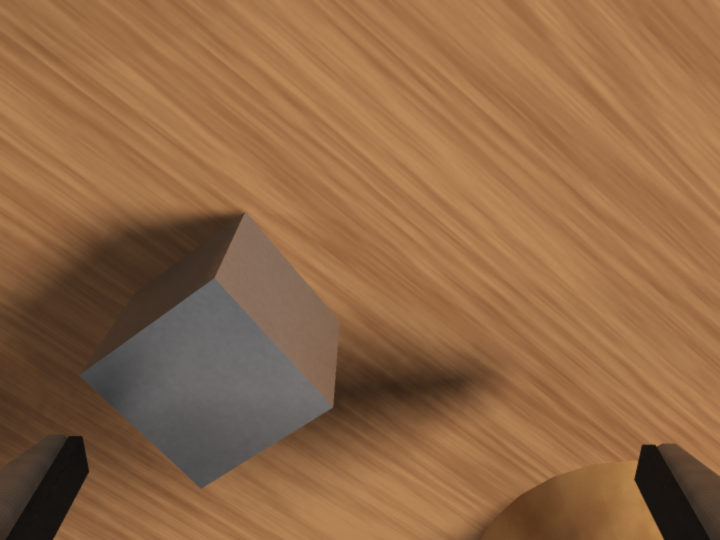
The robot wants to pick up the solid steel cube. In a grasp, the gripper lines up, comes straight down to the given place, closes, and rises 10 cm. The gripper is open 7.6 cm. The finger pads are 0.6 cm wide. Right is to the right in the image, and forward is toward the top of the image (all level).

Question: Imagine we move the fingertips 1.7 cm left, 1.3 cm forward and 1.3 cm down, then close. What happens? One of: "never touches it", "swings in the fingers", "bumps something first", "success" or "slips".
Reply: success

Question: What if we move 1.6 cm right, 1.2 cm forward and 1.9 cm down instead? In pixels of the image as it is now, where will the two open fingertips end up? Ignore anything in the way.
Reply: [221, 312] and [710, 319]

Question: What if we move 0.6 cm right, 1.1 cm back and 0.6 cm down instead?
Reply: [152, 484] and [653, 491]
